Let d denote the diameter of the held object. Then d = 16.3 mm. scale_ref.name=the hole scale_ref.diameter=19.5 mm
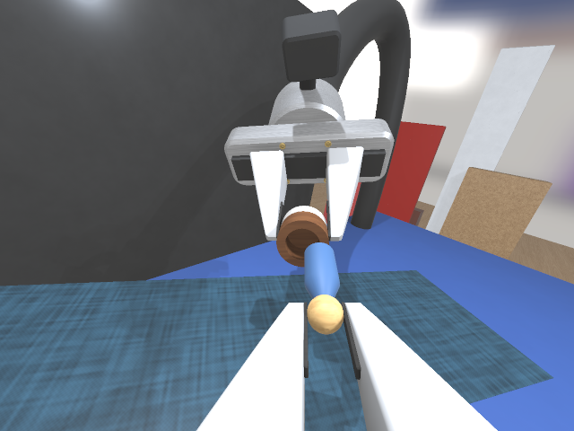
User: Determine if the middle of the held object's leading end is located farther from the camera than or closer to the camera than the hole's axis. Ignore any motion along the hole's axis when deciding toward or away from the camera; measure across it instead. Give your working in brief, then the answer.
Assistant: Leading end at (319, 254), hole at (302, 244)
Gap along the axis ≈ 1.6 mm
Pushed straight in, it lands at (319, 252)
Its miss has a component of 7.2 px farther from the camera
Scale that way ≈ 1.58 px/mm
Offset = 7.2 / 1.58 = 4.6 mm
Answer: farther

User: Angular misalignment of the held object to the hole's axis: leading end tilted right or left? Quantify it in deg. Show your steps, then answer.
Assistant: Leading end at (319, 254)
30 mm back along its center line: (323, 296)
If it were straight, that would be at (320, 290)
The difference has a component of 3.6 px right
At about 2.34 px/mm, that's 3.6 / 2.34 = 1.5 mm
Its back end leans asin(1.5 / 30) = 3° that way, so its leading end points left
Answer: 3 deg left

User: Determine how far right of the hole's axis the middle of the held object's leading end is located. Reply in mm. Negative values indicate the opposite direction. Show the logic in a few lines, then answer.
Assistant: Leading end at (319, 254), hole at (302, 244)
Gap along the axis ≈ 1.6 mm
Pushed straight in, it lands at (319, 252)
Its miss has a component of 16.9 px right
Scale that way ≈ 1.81 px/mm
Offset = 16.9 / 1.81 = 9.3 mm
Answer: 9.3

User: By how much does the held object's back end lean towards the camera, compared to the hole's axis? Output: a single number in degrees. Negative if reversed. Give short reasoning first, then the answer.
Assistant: Leading end at (319, 254)
30 mm back along its center line: (323, 296)
If it were straight, that would be at (320, 290)
The difference has a component of 6.2 px farther from the camera
At about 1.87 px/mm, that's 6.2 / 1.87 = 3.3 mm
Its back end leans asin(3.3 / 30) = 6° that way, so its leading end points closer to the camera
Answer: -6
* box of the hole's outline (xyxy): [285, 228, 319, 259]
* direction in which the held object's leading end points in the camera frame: [0.06, -0.47, 0.88]
